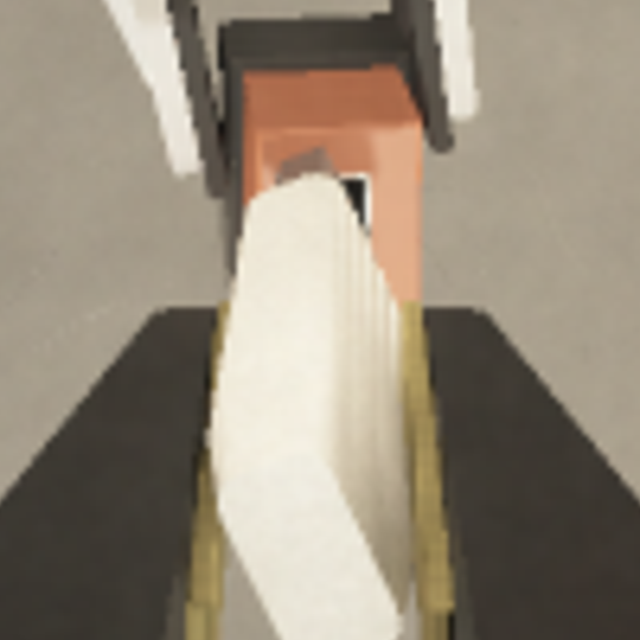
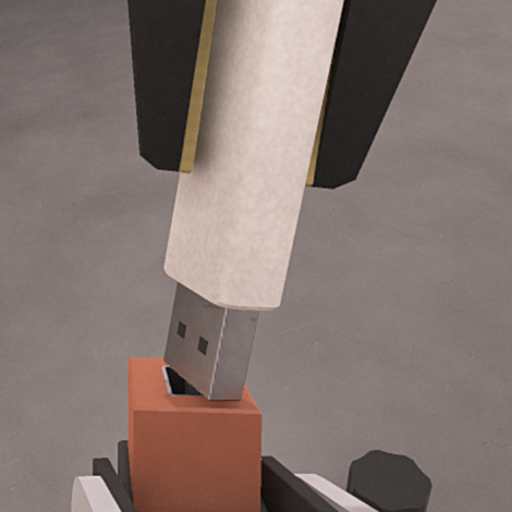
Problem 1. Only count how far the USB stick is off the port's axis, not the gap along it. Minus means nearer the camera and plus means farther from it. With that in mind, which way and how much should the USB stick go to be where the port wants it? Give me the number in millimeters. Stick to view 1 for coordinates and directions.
+3.8 mm
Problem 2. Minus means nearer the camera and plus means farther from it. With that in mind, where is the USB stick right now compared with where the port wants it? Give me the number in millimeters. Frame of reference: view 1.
-3.8 mm
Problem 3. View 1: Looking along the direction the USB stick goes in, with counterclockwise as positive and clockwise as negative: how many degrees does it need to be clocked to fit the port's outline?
-23.1°
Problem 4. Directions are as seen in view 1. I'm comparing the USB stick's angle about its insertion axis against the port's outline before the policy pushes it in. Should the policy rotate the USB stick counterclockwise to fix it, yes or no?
No.
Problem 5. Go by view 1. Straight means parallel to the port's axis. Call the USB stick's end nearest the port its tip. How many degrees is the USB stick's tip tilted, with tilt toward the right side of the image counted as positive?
7.2°
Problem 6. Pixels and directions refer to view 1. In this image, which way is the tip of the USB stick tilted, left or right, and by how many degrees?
Right, 7.2 degrees
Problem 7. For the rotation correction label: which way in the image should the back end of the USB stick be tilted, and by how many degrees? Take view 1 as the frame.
Right, 7.2°
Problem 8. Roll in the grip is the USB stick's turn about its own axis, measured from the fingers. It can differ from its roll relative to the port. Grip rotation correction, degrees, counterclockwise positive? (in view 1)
-23.4°
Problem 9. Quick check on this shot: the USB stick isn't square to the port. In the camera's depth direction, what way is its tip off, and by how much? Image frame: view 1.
Away from the camera, 7.0°
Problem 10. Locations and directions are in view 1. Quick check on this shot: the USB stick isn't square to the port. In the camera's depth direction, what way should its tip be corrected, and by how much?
Toward the camera, 7.0°
